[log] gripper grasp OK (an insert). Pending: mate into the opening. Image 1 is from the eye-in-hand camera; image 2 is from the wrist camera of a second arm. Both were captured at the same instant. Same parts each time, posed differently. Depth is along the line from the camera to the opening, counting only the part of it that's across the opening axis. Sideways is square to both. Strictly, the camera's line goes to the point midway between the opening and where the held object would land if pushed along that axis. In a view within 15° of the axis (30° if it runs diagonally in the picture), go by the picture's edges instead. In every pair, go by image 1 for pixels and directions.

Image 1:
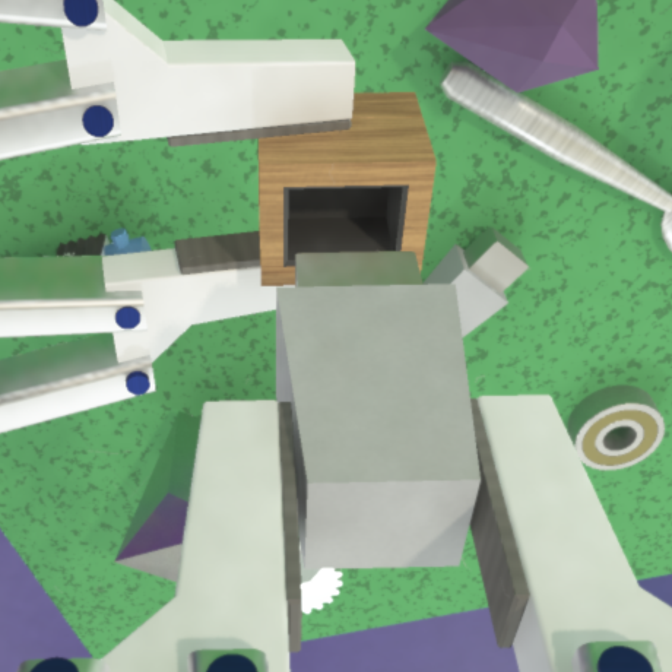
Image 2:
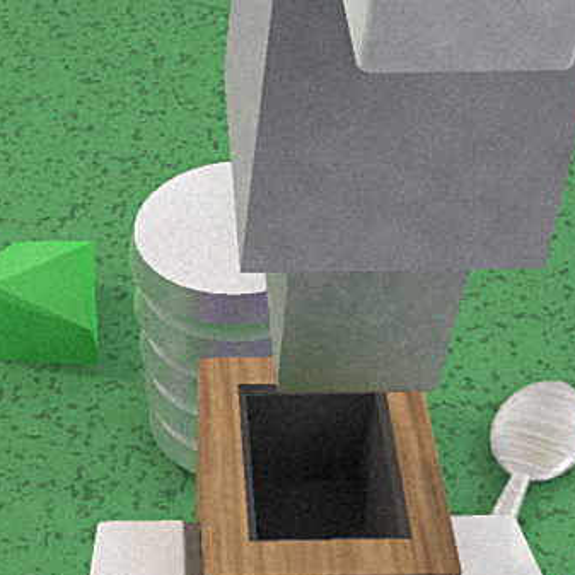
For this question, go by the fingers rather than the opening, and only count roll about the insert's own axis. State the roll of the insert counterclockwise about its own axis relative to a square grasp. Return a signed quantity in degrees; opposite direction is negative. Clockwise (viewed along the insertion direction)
0

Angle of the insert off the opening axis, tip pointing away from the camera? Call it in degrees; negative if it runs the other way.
0

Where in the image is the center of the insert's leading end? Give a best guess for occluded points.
x=352, y=285

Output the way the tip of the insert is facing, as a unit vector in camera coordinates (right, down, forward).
[-0.02, -0.74, 0.68]

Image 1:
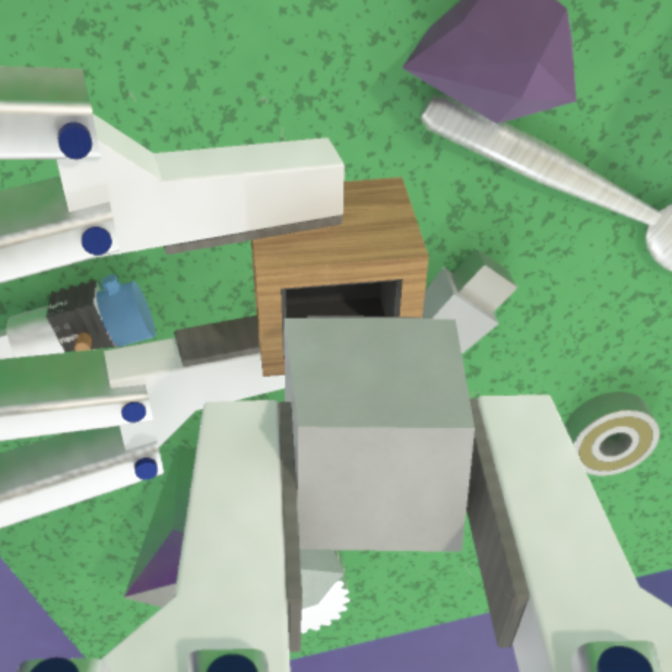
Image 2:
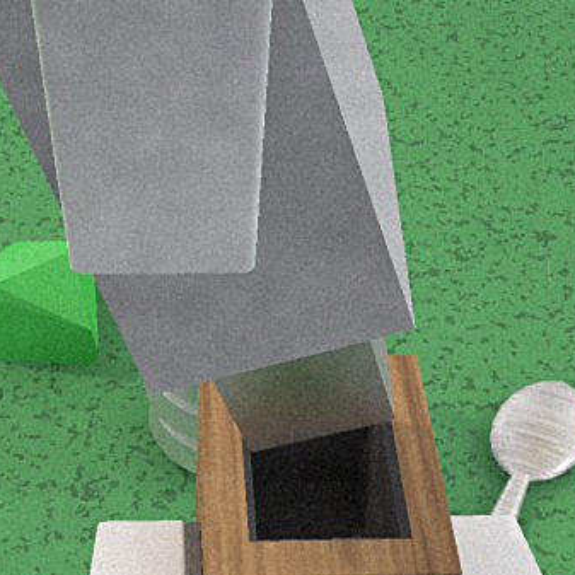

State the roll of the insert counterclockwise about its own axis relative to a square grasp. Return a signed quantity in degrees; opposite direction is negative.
0

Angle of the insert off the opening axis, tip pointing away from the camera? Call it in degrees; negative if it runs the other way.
22

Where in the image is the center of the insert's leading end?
x=362, y=352

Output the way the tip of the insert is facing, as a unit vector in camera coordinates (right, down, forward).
[0.05, -0.46, 0.89]

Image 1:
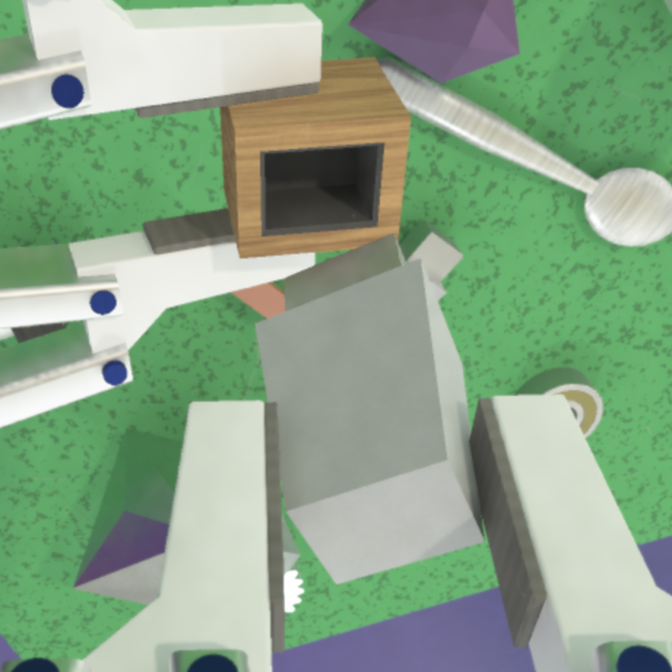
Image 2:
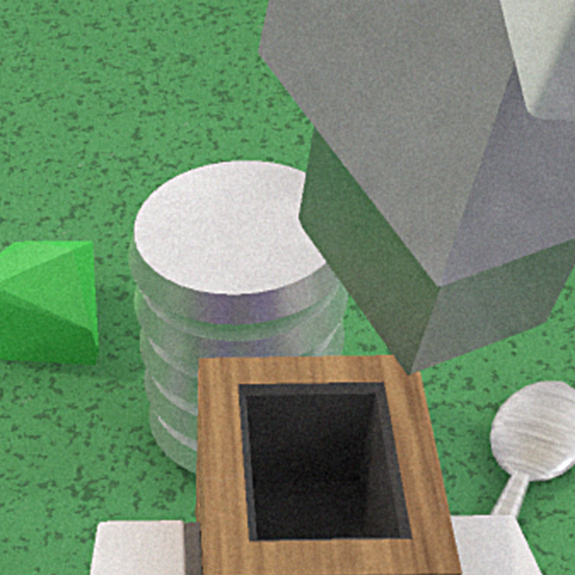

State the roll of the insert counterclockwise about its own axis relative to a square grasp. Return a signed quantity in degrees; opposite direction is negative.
25

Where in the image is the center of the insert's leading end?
x=352, y=285

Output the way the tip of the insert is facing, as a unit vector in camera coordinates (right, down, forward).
[-0.02, -0.74, 0.68]

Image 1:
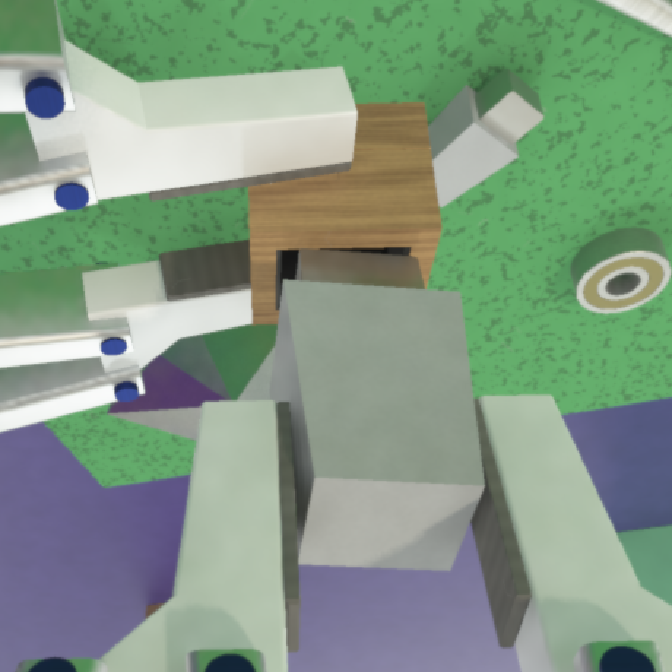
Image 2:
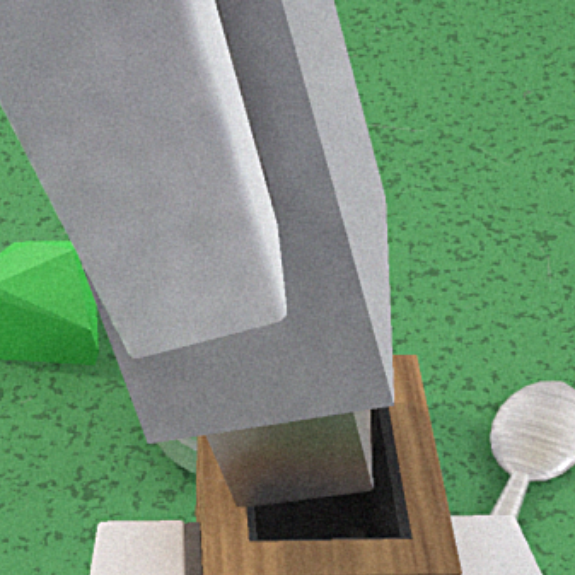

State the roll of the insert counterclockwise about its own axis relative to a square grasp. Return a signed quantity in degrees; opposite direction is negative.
-6

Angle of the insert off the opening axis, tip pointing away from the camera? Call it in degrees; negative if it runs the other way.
18

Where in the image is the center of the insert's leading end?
x=351, y=285

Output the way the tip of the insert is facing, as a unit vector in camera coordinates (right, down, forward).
[-0.02, -0.74, 0.68]

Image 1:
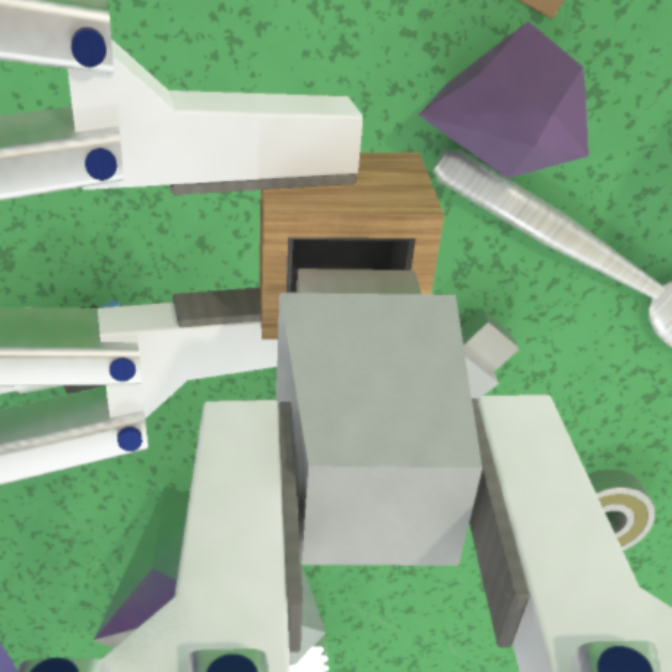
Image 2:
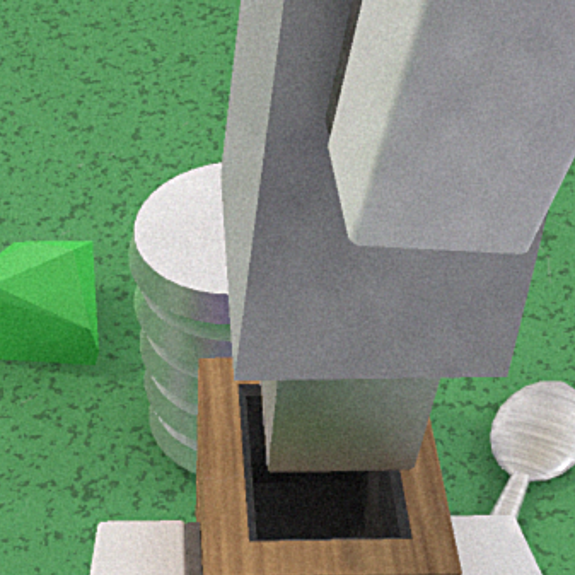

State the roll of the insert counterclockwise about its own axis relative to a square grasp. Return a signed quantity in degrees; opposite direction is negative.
-2

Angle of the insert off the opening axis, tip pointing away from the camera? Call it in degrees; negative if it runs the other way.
0

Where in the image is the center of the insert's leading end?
x=352, y=304

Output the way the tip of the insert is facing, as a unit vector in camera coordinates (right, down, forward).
[-0.01, -0.67, 0.75]

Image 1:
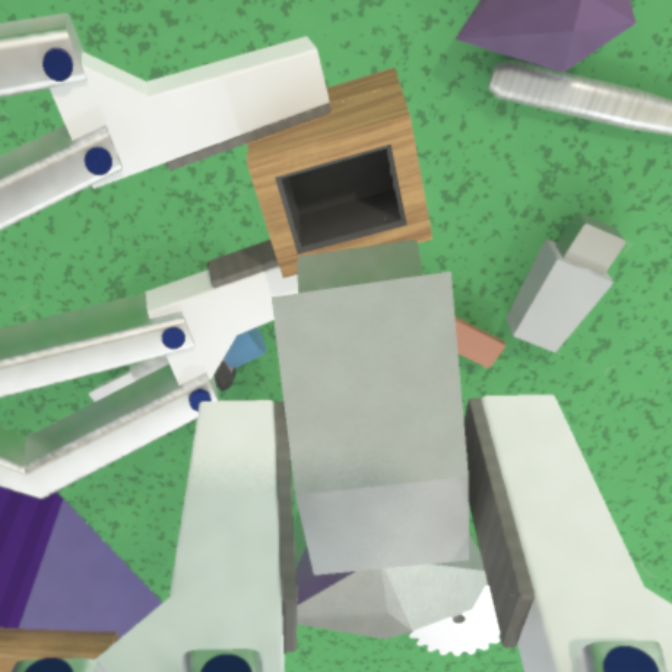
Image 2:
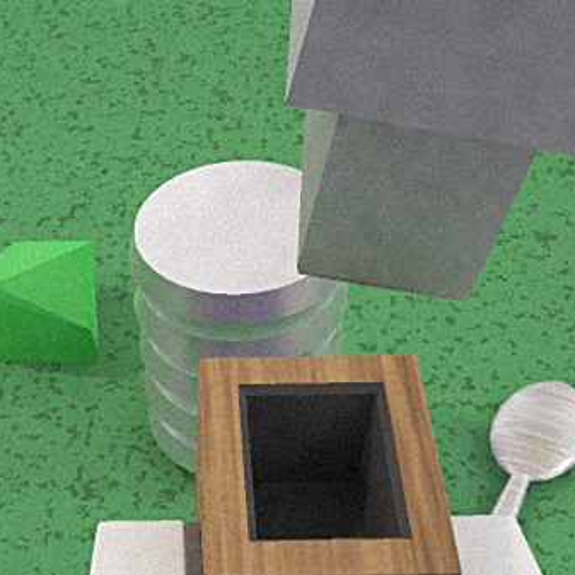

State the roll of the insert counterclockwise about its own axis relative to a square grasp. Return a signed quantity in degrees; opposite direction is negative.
10

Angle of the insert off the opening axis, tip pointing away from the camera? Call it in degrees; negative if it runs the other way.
-8

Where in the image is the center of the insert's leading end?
x=360, y=280

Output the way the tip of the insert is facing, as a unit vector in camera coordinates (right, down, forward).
[0.01, -0.76, 0.66]
